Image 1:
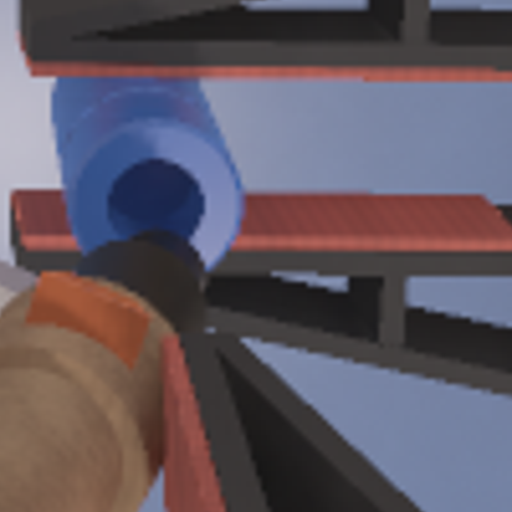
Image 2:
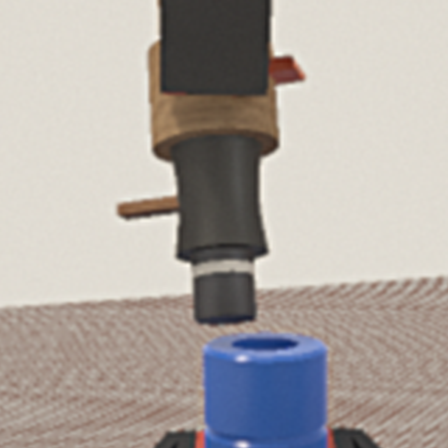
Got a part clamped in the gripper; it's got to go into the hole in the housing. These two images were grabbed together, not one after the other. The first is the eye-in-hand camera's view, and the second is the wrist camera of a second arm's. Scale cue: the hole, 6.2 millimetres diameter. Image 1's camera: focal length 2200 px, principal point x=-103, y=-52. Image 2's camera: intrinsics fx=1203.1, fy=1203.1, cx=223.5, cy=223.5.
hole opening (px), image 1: x=155, y=205
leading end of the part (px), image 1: x=162, y=270
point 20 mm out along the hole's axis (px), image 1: x=189, y=322
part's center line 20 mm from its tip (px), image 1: x=67, y=406
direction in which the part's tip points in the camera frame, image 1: [0.37, -0.23, 0.90]
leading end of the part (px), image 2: x=226, y=320
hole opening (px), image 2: x=265, y=343
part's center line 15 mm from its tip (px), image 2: x=216, y=161
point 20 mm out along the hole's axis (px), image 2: x=263, y=121
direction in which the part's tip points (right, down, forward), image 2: [0.06, 0.97, -0.24]
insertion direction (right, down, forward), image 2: [0.01, 0.99, 0.11]
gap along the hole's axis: 2.2 mm
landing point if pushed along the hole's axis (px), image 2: x=226, y=344
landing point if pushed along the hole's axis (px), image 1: x=159, y=258
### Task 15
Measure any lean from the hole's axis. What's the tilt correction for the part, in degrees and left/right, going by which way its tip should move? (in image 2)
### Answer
3° left
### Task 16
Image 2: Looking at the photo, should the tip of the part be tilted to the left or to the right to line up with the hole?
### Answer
To the left.
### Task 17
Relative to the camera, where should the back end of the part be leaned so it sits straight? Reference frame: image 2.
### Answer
Toward the camera
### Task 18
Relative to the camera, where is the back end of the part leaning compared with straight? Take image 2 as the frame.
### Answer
Away from the camera
